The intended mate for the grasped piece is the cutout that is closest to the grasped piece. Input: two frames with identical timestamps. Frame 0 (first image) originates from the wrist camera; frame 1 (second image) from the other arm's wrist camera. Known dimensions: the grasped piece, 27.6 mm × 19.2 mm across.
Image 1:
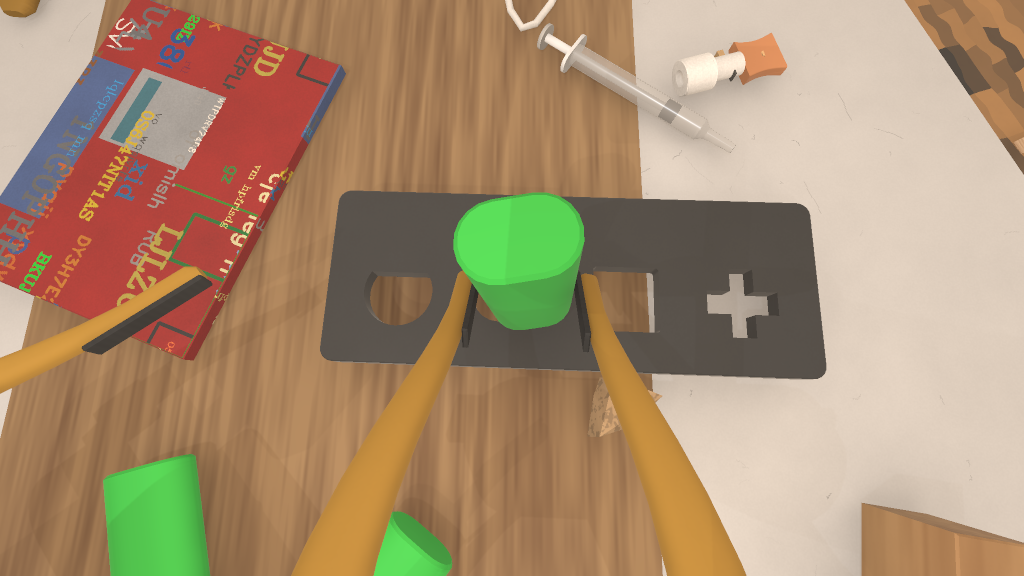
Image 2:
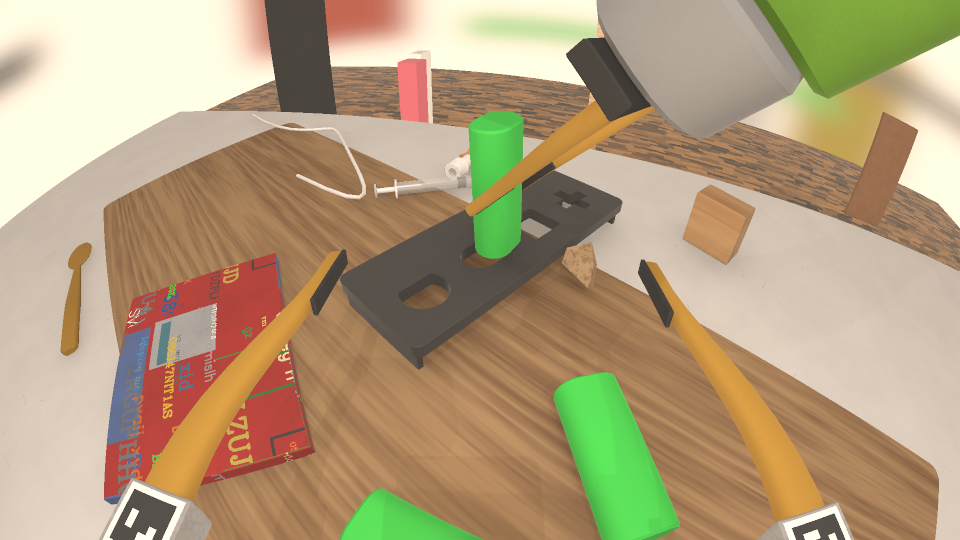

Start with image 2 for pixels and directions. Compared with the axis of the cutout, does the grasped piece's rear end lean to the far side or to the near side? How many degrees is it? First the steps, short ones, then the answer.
If it were straight, the grasped piece would be seen about 54° from end-on
It's seen about 52° from end-on
Its rear end leans 54 - 52 = 2° to the near side, so its leading end points to the far side
So: near side, 2°
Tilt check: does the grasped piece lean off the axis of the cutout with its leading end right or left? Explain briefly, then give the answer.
Leading end at (498, 243)
50 mm back along its center line: (497, 157)
If it were straight, that would be at (502, 155)
The difference has a component of 5.3 px left
At about 2.2 px/mm, that's 5.3 / 2.2 = 2.4 mm
Its rear end leans asin(2.4 / 50) = 3° that way, so its leading end points right
So: right
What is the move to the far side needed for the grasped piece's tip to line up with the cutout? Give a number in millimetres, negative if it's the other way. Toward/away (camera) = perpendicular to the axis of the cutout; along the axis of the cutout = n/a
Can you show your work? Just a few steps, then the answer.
Leading end at (498, 243), cutout at (484, 252)
Gap along the axis ≈ 3.7 mm
Pushed straight in, it lands at (497, 249)
Its miss has a component of 3.9 px to the far side
Scale that way ≈ 1.15 px/mm
Offset = 3.9 / 1.15 = 3.4 mm
So: -3.4
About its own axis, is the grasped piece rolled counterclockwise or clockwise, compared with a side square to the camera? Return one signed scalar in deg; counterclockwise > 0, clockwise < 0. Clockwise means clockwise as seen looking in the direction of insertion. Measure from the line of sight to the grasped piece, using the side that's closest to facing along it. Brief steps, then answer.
Across its leading end, its midline runs from (484, 238) to (512, 249)
Square to the camera, that would run from (481, 243) to (514, 243)
So it's rolled about 32° clockwise
So: -32
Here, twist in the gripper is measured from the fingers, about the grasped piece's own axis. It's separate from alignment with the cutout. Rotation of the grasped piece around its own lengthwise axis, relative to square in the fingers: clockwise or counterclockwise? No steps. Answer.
counterclockwise
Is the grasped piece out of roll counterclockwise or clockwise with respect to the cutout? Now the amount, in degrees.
counterclockwise, 10°
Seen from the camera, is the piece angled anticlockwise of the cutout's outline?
Yes
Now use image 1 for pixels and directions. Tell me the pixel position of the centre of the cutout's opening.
(511, 295)
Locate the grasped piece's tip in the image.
(531, 301)
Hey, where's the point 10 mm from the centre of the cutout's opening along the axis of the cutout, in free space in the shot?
(511, 289)
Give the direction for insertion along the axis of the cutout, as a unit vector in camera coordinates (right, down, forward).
[0.02, 0.22, 0.98]
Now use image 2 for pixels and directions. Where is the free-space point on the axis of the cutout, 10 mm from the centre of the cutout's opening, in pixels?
(485, 237)
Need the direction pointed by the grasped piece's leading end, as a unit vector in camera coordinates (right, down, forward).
[0.04, 0.74, 0.67]
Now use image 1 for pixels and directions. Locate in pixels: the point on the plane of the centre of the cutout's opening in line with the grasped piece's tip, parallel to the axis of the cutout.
(531, 303)
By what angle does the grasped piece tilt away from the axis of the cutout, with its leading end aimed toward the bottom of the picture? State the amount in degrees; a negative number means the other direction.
1
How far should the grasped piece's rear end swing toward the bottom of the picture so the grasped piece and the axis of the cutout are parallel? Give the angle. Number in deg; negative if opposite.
1
